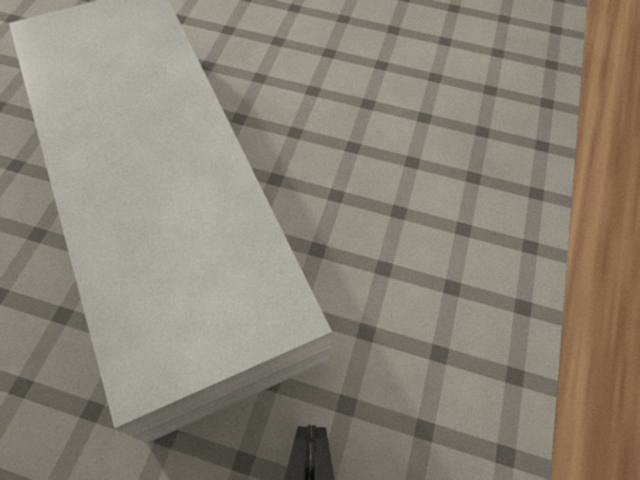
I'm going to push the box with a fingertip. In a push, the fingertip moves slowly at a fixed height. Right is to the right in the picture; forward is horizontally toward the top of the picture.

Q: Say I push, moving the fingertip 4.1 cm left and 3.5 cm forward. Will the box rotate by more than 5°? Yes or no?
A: Yes
